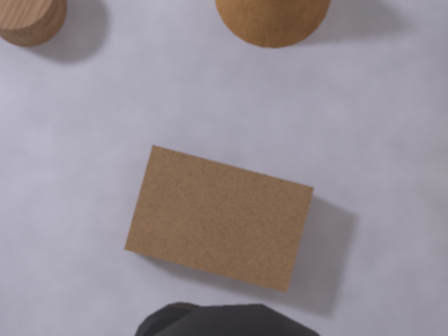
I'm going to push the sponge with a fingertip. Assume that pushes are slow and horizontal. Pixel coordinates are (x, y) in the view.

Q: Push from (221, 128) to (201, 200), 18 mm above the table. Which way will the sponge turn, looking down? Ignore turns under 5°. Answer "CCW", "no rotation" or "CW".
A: CCW
